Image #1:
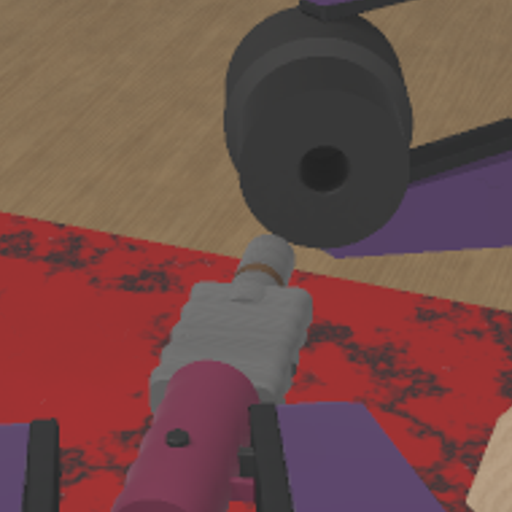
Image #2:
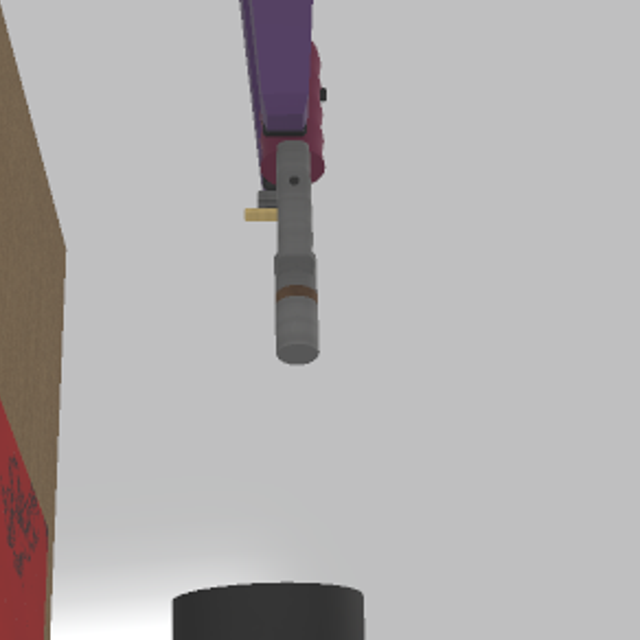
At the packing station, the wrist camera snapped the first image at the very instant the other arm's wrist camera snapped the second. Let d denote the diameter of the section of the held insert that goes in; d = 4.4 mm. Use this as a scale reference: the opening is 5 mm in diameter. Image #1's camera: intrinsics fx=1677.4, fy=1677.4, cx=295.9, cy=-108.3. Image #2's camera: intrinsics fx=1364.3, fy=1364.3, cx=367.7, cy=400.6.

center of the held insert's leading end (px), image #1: [270, 256]
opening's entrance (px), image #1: [324, 170]
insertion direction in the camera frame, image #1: [-0.04, -0.25, 0.97]
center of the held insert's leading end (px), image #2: [297, 354]
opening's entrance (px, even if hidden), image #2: [268, 599]
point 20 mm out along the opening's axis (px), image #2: [262, 389]
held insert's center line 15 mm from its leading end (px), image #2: [294, 232]
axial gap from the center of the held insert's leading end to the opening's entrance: 25.5 mm
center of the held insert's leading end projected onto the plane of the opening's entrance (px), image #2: [306, 607]
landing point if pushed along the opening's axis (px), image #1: [265, 138]

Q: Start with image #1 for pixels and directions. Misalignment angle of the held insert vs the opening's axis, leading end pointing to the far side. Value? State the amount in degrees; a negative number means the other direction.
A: 1

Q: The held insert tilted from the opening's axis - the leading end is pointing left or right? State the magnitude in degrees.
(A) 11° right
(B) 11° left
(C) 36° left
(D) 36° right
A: A

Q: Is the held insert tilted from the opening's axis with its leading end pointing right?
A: yes

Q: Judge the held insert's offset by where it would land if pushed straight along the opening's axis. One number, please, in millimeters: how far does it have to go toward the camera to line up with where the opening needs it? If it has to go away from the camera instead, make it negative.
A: -4.0 mm

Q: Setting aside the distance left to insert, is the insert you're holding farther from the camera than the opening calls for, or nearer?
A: Nearer
